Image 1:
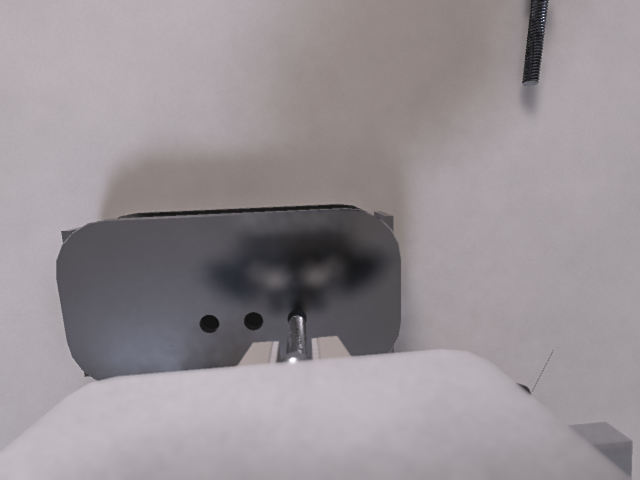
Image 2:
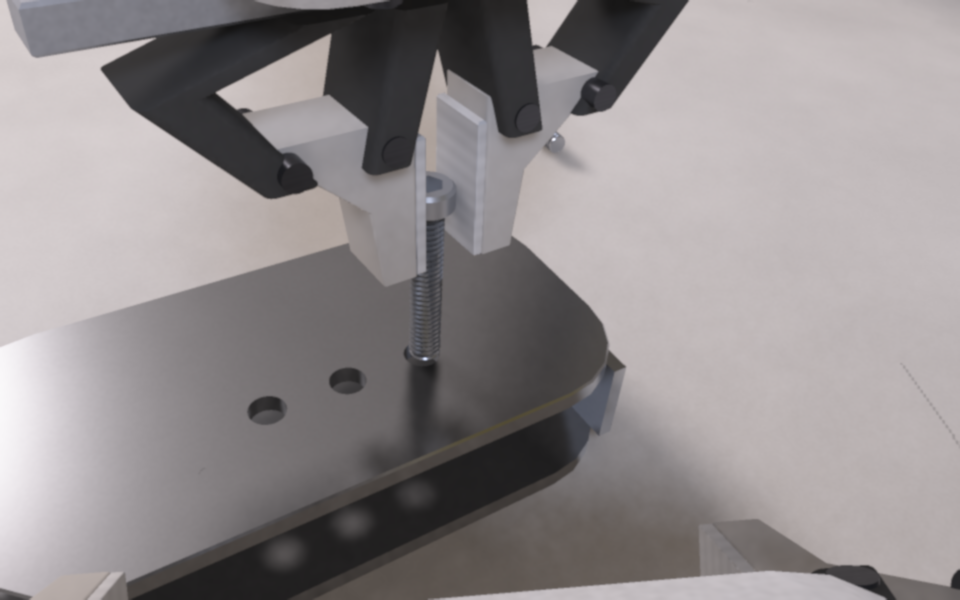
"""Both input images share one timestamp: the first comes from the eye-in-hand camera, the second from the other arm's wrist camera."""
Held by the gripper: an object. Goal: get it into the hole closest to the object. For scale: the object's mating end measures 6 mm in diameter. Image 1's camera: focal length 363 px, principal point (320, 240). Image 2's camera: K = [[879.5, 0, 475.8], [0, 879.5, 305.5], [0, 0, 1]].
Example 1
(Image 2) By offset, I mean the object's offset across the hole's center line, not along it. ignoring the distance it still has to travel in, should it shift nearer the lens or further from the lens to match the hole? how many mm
further from the lens, 1 mm
